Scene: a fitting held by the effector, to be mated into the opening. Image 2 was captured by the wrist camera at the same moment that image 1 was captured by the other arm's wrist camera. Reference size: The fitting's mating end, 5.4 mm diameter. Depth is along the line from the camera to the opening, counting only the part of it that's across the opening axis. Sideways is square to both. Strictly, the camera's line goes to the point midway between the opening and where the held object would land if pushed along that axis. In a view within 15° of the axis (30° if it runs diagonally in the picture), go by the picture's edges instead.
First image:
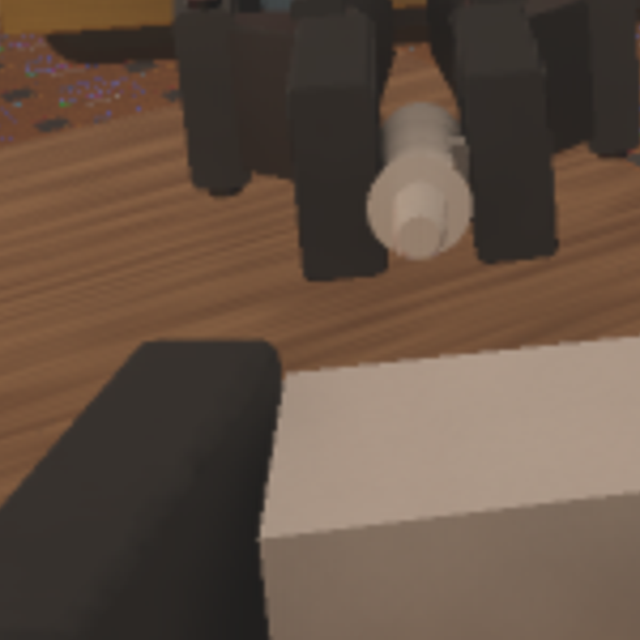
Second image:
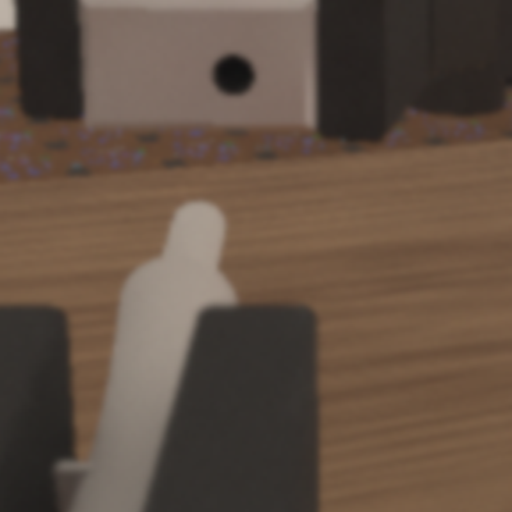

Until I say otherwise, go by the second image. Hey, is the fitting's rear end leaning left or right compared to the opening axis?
Right
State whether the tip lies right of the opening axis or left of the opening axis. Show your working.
Tip at (200,218), opening at (233,75)
Gap along the axis ≈ 53.3 mm
Pushed straight in, it lands at (255,80)
Its miss has a component of 22.5 px right
Scale that way ≈ 7.28 px/mm
Offset = 22.5 / 7.28 = 3.1 mm
=> Right
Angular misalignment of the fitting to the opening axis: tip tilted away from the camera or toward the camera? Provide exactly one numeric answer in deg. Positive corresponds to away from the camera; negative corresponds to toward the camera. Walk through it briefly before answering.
If it were straight, the fitting would be seen about 22° from end-on
It's seen about 31° from end-on
Its rear end leans 31 - 22 = 9° away from the camera, so its tip points toward the camera
=> -9
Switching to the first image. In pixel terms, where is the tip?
(419,236)
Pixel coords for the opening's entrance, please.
(461,485)
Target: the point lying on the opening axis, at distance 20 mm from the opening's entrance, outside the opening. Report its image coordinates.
(456,368)
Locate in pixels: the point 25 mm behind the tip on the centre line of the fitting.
(420,192)
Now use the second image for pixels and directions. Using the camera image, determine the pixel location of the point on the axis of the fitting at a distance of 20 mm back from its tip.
(173,328)
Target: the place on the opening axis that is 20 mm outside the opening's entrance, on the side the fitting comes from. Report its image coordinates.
(214,117)
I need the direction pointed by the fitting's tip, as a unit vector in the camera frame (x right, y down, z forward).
[0.01, -0.40, 0.92]
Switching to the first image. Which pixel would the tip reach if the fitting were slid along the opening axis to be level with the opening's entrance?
(419,500)
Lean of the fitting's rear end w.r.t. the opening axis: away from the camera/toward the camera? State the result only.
Away
